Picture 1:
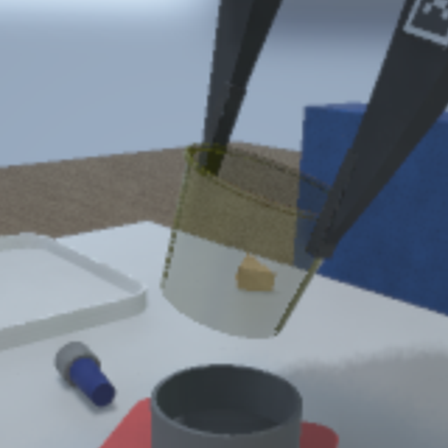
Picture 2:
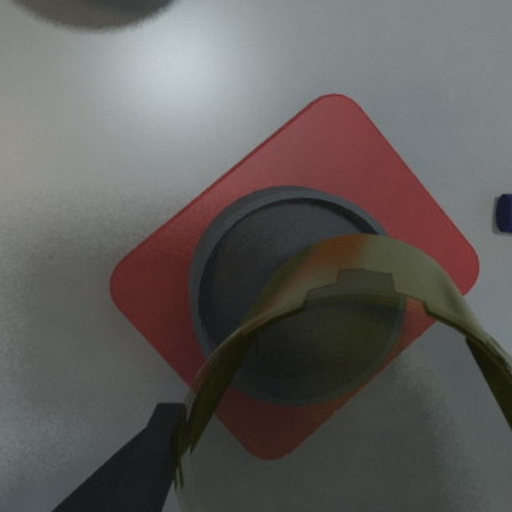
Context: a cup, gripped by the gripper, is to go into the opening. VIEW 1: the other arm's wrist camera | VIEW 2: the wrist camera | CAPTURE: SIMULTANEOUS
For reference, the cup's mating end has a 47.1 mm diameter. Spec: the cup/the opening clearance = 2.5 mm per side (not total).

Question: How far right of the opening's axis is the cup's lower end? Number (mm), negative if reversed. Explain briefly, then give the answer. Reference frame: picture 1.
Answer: Leading end at [222, 303], opening at [226, 397]
Gap along the axis ≈ 34.1 mm
Pushed straight in, it lands at [219, 387]
Its miss has a component of 7.1 px left
Scale that way ≈ 2.67 px/mm
Offset = 7.1 / 2.67 = 2.7 mm
So: -2.7
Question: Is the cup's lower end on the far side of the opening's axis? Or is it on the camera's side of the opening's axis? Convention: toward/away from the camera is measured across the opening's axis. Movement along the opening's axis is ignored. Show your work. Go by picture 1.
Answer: Picture 1: leading end at [222, 303], opening at [226, 397]
Picture 2: leading end at [361, 336], opening at [301, 298]
Let g be the gap along the axis, d the offset away from picture 1's camera, and s the offset to the right in picture 1
s ≈ -2.7 mm
In picture 1 it looks 33.6 mm out along the axis: 0.88 g + 0.48 d = 33.6
In picture 2 it looks 14.6 mm out along the axis: 0.24 g + 0.94 d + 0.24 s = 14.6
Solving: g = 34.1 mm, d = 7.5 mm
So: far side
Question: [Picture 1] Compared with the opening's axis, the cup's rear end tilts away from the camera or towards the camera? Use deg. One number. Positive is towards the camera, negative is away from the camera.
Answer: 3
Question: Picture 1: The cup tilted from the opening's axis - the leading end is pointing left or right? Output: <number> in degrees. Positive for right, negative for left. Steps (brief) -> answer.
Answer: Leading end at [222, 303]
30 mm back along its center line: [251, 228]
If it were straight, that would be at [225, 222]
The difference has a component of 26.4 px right
At about 2.9 px/mm, that's 26.4 / 2.9 = 9.1 mm
Its rear end leans asin(9.1 / 30) = 18° that way, so its leading end points left
So: -18
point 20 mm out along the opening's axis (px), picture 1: [228, 347]
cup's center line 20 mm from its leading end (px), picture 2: [360, 381]
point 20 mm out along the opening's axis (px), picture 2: [314, 314]
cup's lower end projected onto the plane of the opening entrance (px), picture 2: [331, 306]
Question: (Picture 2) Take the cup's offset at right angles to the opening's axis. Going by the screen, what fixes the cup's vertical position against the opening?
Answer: Bring it higher
